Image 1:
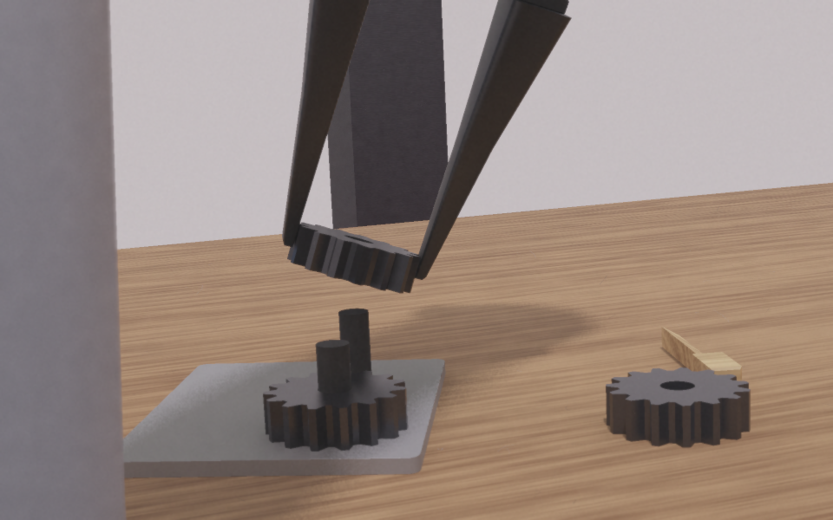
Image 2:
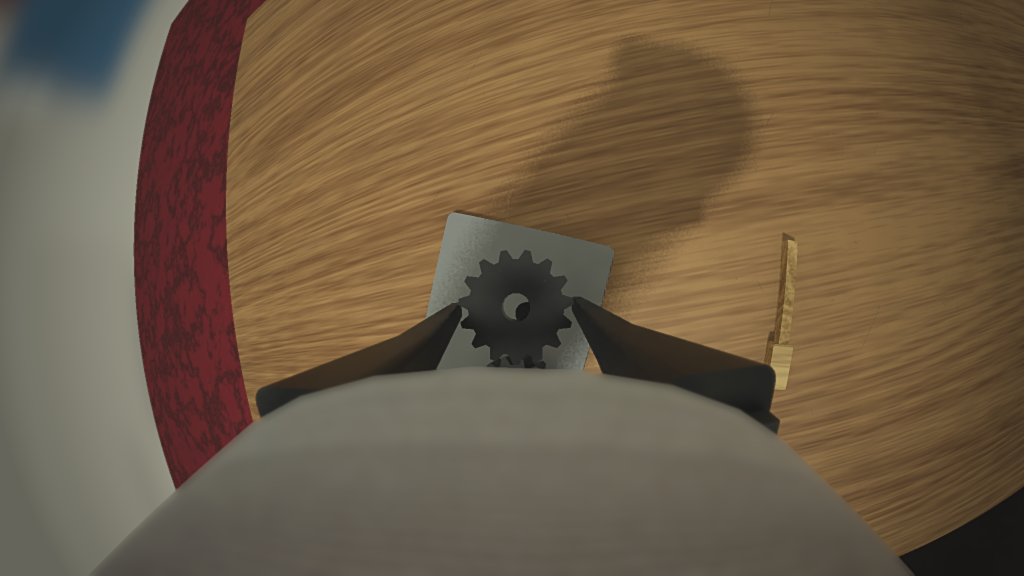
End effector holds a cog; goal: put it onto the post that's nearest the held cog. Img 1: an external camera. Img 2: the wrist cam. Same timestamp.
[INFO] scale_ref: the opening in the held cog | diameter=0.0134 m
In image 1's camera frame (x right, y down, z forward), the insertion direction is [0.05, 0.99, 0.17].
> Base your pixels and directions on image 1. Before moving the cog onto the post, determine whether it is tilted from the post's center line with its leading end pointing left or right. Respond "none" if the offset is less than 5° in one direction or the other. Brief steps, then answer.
Leading end at (349, 275)
10 mm back along its center line: (355, 252)
If it were straight, that would be at (347, 252)
The difference has a component of 7.4 px right
At about 2.35 px/mm, that's 7.4 / 2.35 = 3.1 mm
Its rear end leans asin(3.1 / 10) = 18° that way, so its leading end points left
So: left
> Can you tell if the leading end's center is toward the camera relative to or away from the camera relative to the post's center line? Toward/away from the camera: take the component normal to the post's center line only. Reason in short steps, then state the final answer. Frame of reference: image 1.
Image 1: leading end at (349, 275), post at (353, 311)
Image 2: leading end at (516, 306), post at (526, 313)
Let g be the gap along the axis, d the offset away from image 1's camera, and s the offset to the right in image 1
s ≈ -1.0 mm
In image 1 it looks 15.5 mm out along the axis: 0.98 g + 0.2 d = 15.5
In image 2 it looks -5.0 mm across the axis (down is positive): -0.93 d + 0.37 s = -5.0
Solving: g = 14.8 mm, d = 5.0 mm
So: away
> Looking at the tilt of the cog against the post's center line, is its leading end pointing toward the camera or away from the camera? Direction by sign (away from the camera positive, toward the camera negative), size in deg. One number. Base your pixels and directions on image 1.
-4
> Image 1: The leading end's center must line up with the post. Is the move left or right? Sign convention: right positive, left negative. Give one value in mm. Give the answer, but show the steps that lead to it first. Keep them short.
Leading end at (349, 275), post at (353, 311)
Gap along the axis ≈ 14.8 mm
Pushed straight on, it lands at (351, 309)
Its miss has a component of 2.3 px left
Scale that way ≈ 2.34 px/mm
Offset = 2.3 / 2.34 = 1.0 mm
So: +1.0
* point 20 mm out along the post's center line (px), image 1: (350, 265)
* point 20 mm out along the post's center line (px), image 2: (513, 317)
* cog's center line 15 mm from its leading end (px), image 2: (515, 307)
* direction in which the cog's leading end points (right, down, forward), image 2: [0.04, -0.01, 1.00]
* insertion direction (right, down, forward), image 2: [0.35, -0.04, 0.93]
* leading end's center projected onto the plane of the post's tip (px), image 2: (525, 304)
